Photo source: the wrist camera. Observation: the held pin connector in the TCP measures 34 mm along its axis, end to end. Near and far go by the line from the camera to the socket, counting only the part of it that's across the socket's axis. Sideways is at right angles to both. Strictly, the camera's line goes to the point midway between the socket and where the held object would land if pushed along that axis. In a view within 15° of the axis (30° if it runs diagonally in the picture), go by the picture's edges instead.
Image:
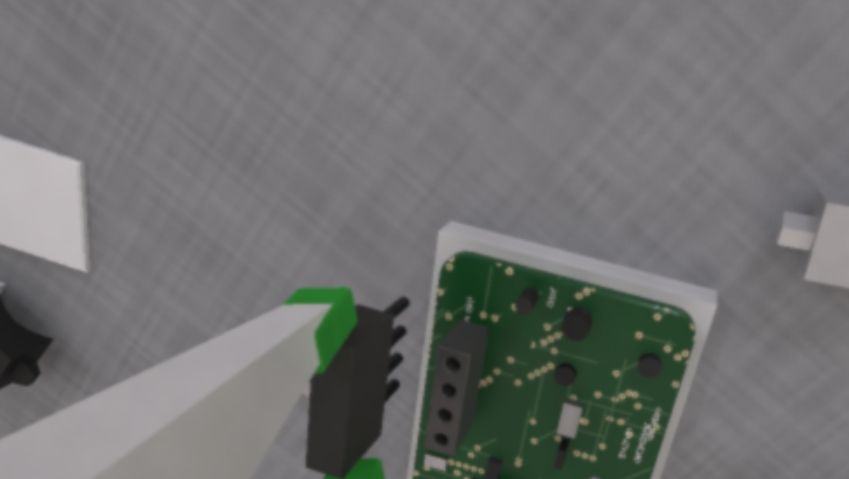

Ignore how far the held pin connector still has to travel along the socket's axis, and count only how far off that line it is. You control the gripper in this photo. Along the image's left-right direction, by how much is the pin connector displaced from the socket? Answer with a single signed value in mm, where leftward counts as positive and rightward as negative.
+19 mm
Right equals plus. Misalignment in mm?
-19 mm
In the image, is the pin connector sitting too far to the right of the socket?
No
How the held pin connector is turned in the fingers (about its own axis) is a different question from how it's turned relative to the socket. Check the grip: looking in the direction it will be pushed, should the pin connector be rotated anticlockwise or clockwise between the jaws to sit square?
It should be rotated anticlockwise between the jaws.
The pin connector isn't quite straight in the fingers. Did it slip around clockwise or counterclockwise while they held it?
It slipped around clockwise, 13 degrees.
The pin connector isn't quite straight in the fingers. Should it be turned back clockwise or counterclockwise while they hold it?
It should be turned back counterclockwise, 13 degrees.
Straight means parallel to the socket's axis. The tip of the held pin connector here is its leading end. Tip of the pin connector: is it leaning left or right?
Right.
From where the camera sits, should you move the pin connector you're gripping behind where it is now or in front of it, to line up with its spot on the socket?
Behind
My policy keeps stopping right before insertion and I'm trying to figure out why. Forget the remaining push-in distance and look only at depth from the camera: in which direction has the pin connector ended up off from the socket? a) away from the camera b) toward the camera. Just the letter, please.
b
